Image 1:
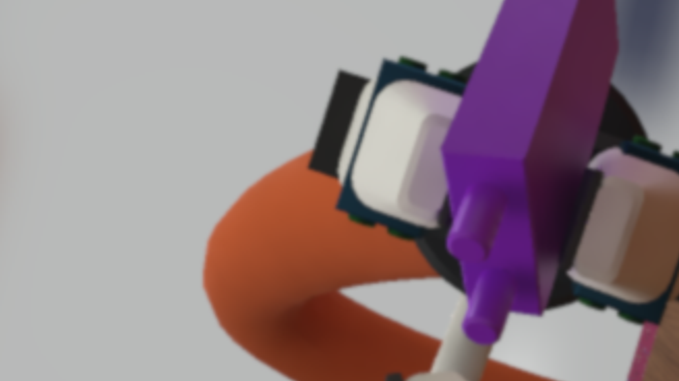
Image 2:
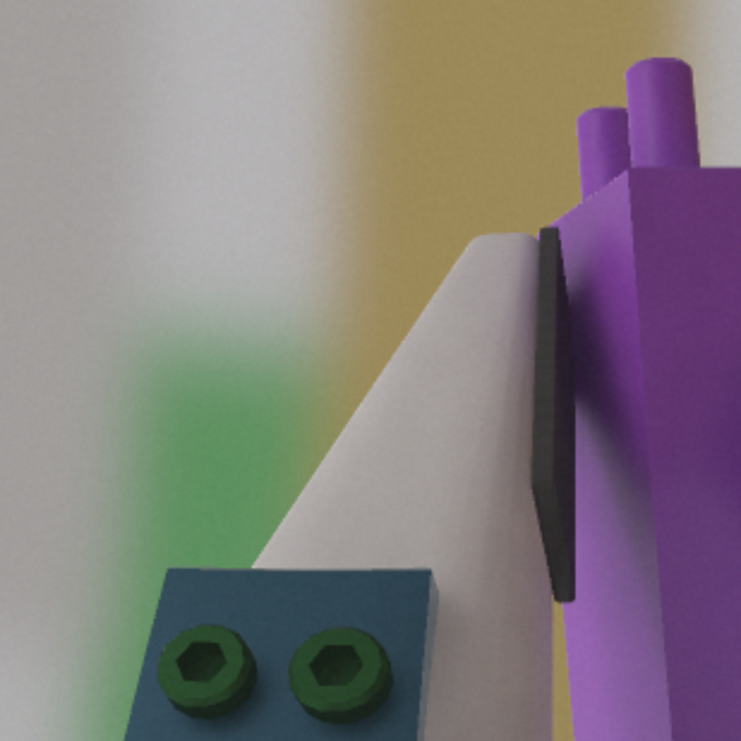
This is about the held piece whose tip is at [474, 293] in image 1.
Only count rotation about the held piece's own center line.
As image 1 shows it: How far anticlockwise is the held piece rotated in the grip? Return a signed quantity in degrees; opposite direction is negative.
19

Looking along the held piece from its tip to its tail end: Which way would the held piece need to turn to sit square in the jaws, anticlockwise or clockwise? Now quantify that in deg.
clockwise, 19°
